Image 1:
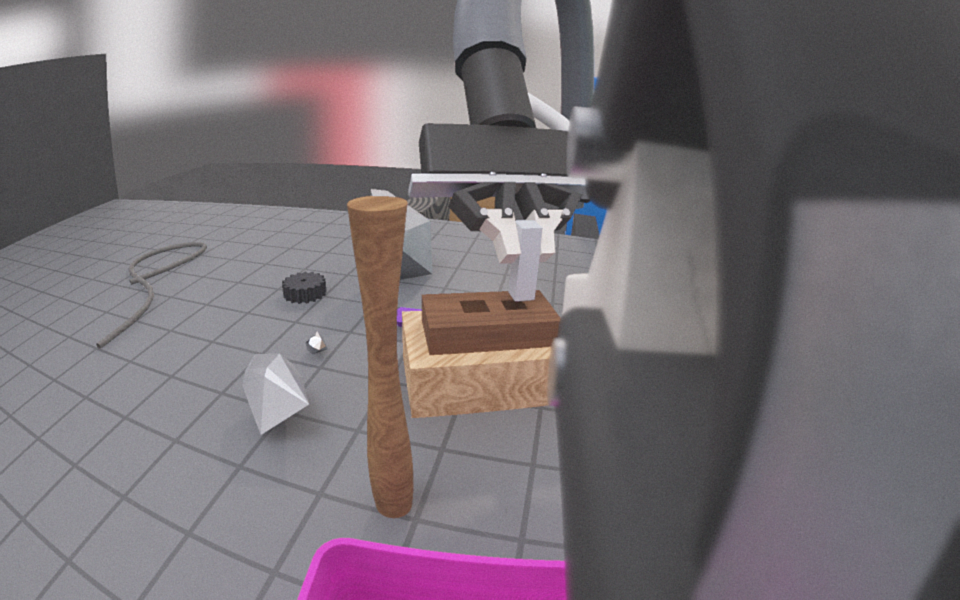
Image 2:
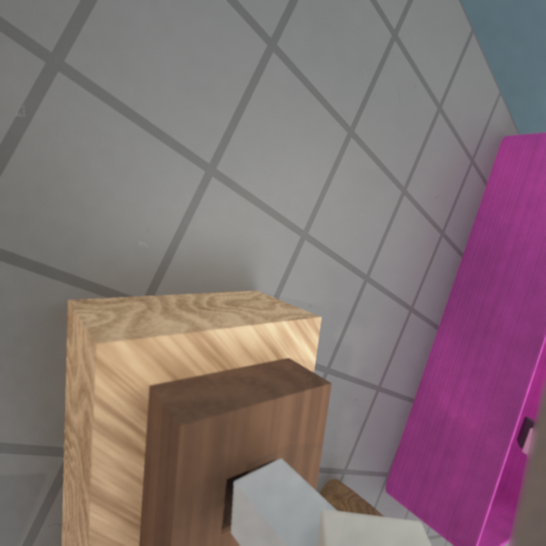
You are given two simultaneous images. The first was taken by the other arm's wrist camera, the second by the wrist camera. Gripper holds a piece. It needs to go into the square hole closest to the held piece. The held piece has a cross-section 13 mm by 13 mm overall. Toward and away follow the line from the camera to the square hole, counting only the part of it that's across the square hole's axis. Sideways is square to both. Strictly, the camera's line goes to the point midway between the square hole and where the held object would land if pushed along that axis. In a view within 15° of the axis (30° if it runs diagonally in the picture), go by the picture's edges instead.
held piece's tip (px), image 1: [521, 296]
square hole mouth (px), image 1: [513, 304]
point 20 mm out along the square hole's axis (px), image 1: [516, 275]
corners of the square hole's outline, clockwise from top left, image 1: [501, 300], [520, 299], [527, 308], [506, 309]
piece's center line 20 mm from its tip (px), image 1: [524, 267]
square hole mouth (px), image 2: [249, 495]
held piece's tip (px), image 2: [255, 492]
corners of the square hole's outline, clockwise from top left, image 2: [228, 480], [274, 461], [268, 508], [222, 531]
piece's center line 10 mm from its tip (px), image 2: [283, 524]
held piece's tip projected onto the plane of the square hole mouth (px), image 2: [244, 480]
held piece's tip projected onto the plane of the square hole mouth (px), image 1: [520, 302]
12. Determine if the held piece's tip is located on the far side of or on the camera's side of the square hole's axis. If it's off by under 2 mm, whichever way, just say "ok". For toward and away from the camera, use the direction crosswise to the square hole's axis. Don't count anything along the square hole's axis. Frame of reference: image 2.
camera's side
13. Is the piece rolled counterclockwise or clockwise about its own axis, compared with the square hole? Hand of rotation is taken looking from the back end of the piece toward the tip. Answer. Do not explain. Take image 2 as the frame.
counterclockwise
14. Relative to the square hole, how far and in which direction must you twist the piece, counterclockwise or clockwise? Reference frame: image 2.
Twist it 3° clockwise.
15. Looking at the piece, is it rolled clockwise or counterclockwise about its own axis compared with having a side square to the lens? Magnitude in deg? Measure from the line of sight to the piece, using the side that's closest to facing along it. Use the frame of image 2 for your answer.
34° clockwise
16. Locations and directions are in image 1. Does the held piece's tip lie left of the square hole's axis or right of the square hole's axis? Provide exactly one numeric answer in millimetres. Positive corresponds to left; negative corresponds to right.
-4.0
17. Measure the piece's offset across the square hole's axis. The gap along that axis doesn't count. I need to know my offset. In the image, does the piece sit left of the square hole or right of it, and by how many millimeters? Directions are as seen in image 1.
Right of it, 4.0 mm
